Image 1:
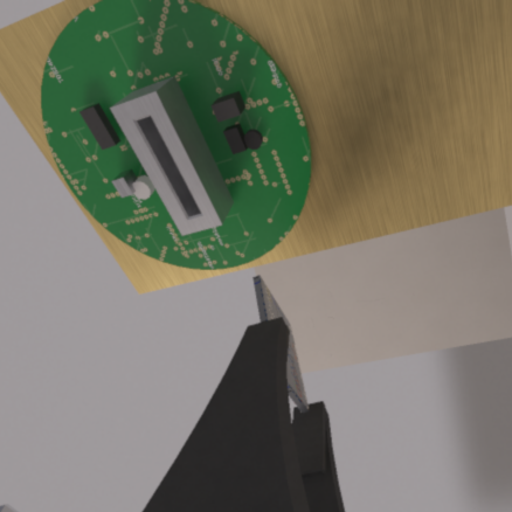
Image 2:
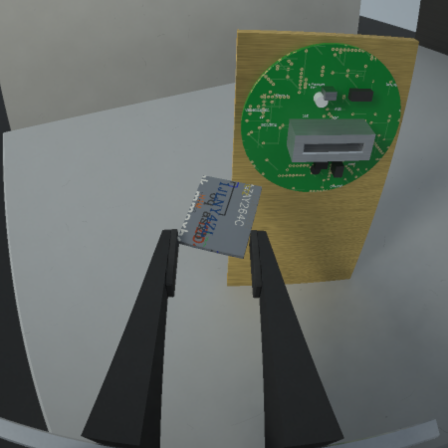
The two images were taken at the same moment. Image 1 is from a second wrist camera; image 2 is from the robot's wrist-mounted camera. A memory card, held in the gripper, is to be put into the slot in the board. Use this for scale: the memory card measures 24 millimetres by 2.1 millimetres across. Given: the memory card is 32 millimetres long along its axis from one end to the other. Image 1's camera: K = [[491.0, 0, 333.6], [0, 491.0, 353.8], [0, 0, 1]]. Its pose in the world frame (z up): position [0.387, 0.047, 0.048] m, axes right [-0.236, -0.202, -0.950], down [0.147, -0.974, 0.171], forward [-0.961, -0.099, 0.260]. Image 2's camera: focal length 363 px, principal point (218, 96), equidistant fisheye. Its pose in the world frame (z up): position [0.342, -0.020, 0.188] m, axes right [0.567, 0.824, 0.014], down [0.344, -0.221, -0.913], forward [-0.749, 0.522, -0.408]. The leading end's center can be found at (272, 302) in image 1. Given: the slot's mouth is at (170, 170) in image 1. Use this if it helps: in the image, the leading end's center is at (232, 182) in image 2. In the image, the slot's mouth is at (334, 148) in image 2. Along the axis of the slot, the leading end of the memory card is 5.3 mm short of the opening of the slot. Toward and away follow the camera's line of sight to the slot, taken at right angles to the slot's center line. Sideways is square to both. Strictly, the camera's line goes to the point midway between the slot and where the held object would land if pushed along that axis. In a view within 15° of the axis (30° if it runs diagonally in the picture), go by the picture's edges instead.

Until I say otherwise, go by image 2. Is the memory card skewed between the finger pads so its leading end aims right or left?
Right
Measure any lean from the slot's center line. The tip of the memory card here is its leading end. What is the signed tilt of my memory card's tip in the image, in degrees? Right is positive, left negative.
19°
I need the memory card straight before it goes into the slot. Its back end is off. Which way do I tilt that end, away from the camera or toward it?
Toward the camera.
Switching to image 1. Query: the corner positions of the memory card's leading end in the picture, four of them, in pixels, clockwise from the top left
(252, 276), (259, 274), (290, 324), (284, 326)
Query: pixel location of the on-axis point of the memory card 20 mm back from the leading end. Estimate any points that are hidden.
(283, 355)
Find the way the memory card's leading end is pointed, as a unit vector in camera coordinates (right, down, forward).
[-0.21, -0.79, 0.58]
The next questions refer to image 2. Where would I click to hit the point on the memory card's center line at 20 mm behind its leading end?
(218, 222)
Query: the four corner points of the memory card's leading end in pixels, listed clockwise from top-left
(203, 174), (262, 186), (261, 189), (203, 178)
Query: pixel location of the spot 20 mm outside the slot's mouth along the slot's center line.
(349, 177)
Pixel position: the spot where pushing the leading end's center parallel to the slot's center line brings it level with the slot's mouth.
(231, 174)
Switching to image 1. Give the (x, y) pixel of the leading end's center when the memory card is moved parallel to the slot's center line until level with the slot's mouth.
(275, 291)
